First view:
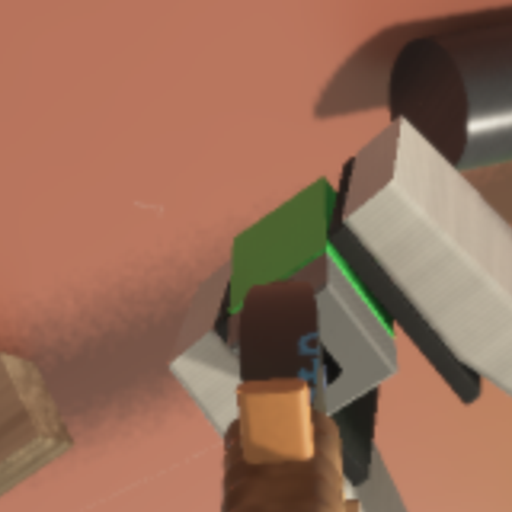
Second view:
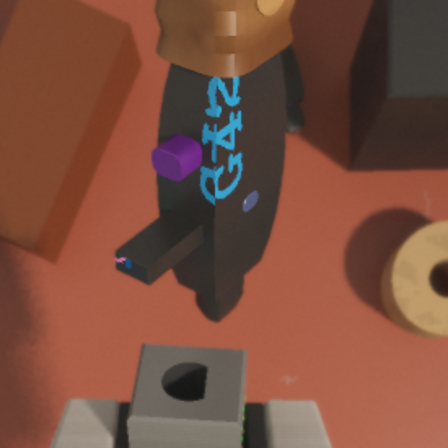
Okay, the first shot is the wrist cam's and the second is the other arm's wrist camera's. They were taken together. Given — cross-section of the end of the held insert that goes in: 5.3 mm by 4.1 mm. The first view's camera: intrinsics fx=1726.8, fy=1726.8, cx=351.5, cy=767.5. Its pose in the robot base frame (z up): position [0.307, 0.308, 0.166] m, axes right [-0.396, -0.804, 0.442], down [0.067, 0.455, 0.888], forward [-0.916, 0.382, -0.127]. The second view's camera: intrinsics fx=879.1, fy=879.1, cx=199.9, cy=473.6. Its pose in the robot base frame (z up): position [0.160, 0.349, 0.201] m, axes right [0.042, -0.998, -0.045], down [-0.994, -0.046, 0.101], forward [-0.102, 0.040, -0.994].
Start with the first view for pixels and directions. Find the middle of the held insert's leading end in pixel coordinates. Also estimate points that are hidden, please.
(285, 298)
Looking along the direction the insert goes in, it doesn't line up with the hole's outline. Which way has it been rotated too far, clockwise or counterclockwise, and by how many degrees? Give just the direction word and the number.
clockwise 31
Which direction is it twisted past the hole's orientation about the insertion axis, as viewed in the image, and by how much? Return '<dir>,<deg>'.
clockwise,31
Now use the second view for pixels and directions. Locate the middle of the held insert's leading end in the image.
(219, 311)
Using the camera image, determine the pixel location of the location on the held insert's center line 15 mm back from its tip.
(222, 184)
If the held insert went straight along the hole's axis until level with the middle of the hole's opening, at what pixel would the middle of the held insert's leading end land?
(219, 332)
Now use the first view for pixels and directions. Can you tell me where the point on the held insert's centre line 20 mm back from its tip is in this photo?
(284, 416)
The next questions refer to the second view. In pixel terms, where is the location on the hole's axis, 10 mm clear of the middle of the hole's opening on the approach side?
(188, 304)
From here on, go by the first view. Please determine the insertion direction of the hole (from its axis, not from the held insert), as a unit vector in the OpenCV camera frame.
[-0.03, -0.67, 0.74]
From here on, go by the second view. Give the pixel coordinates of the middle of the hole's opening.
(189, 381)
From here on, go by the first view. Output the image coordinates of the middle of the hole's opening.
(313, 361)
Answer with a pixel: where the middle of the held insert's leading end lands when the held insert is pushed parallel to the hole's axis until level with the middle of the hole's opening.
(285, 283)
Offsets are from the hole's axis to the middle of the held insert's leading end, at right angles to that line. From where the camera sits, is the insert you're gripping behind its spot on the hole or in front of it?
In front
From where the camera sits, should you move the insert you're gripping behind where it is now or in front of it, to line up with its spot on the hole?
Behind
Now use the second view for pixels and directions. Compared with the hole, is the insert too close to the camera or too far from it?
Too far
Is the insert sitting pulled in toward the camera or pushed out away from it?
Pushed out away from the camera, 7.6 mm.
